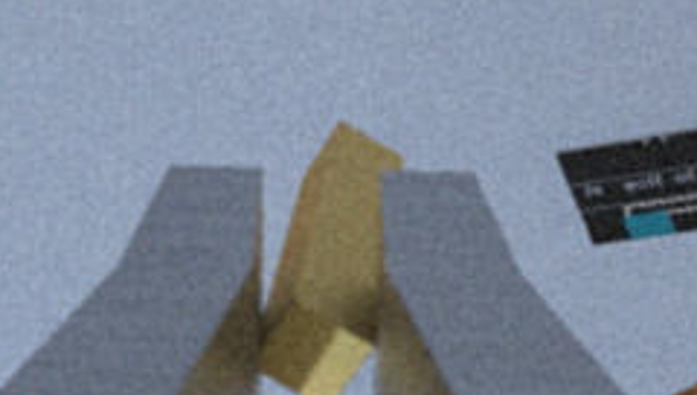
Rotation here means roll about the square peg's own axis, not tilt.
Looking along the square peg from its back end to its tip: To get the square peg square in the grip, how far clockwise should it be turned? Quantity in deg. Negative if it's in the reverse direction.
-29.2

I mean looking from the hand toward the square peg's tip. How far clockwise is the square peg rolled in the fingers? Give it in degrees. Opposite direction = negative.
29.2

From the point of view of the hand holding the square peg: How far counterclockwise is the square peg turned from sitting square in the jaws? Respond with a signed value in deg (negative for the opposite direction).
-29.2
